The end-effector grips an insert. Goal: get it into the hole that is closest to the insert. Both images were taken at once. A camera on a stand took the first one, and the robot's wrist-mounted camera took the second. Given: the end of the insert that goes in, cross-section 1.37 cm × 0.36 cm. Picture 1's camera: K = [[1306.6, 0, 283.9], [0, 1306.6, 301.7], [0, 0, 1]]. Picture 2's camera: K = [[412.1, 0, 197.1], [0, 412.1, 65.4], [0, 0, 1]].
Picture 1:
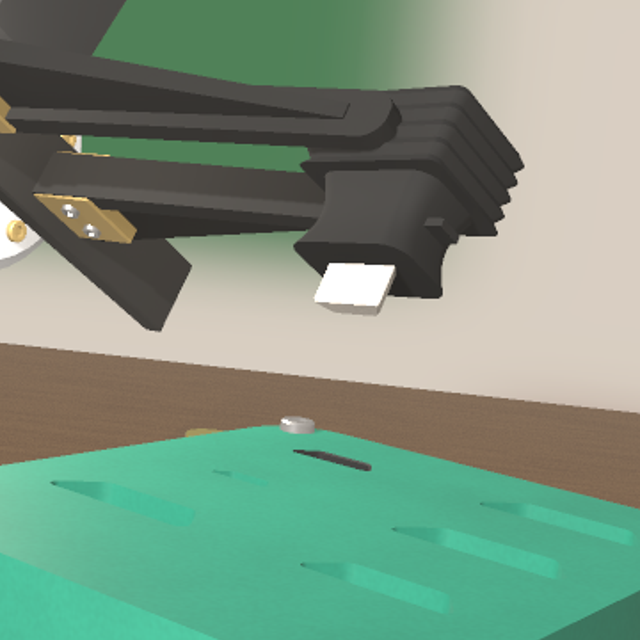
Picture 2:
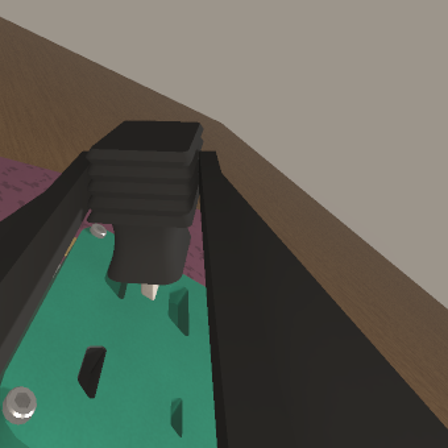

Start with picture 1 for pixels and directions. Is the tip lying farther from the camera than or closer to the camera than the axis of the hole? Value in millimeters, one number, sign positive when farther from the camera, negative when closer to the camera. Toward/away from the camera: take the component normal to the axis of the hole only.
-1.8

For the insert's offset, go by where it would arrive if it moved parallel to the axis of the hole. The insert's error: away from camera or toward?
Toward the camera.

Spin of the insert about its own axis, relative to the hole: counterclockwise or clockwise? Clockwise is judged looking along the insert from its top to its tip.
Clockwise

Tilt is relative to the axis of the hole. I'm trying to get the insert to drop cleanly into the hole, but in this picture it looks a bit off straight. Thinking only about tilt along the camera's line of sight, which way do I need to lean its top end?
Toward the camera

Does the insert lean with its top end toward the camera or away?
away
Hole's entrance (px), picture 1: [336, 459]
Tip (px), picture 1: [350, 309]
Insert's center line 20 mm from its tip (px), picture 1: [394, 204]
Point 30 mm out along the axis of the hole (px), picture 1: [356, 276]
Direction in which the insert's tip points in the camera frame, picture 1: [-0.39, 0.86, -0.34]
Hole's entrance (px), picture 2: [91, 367]
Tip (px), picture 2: [152, 282]
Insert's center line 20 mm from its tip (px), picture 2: [152, 200]
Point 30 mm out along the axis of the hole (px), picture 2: [157, 262]
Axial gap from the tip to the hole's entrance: 24.9 mm
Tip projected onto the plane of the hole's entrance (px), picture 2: [98, 368]
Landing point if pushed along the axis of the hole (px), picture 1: [333, 461]
